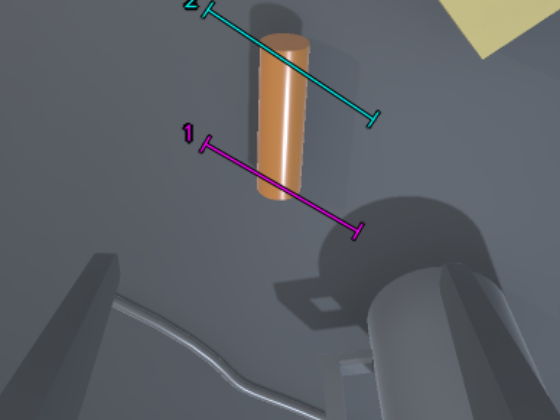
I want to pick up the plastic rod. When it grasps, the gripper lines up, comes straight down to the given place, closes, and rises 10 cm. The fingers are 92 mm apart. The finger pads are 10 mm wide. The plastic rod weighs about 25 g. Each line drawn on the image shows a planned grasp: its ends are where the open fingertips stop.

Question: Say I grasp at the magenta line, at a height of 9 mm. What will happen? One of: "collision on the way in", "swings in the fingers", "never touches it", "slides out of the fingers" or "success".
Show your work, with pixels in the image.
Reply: Open fingertips: [205, 143] and [358, 231]
Way in: clear.
The fingers overlap it by 12 mm from their tips.
They meet a corner or a slope.
That's too steep for friction to hold.
Answer: slides out of the fingers
